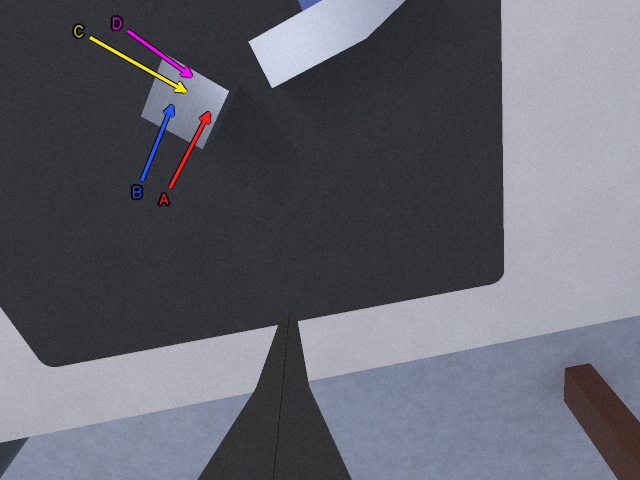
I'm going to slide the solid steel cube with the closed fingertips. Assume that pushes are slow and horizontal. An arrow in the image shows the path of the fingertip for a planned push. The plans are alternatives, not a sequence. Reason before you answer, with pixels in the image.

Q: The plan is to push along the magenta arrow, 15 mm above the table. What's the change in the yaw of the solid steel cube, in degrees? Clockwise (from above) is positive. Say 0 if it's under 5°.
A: Center of mass: (193, 98)
Path: (128, 31) to (190, 75)
Looking along the push, its line passes 9 mm left of the center of mass.
Pushing on the left turns it clockwise.
Answer: 22

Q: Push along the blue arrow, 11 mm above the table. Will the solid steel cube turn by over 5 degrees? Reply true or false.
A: Center of mass: (193, 98)
Path: (142, 179) to (171, 106)
Looking along the push, its line passes 11 mm left of the center of mass.
Pushing on the left turns it clockwise.
Answer: true
